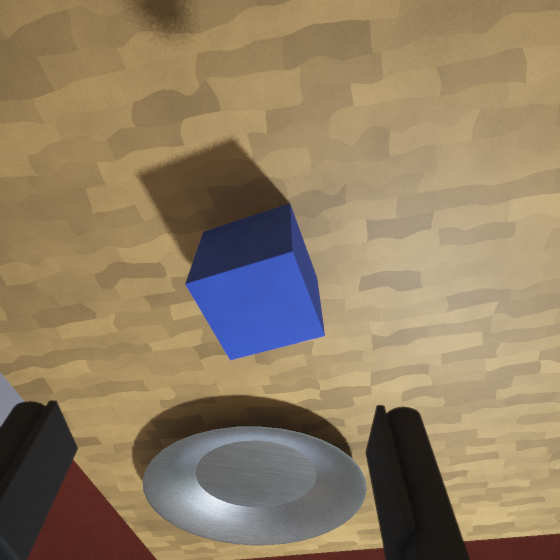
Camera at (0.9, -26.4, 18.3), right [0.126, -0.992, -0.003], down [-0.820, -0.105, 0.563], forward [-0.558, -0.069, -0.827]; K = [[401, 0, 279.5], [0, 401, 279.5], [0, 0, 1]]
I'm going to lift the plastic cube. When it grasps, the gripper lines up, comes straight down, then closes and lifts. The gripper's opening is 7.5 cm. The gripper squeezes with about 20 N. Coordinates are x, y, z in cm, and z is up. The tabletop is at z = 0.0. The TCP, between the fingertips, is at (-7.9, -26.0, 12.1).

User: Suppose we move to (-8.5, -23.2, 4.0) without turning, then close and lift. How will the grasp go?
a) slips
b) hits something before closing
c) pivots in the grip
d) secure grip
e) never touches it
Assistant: b
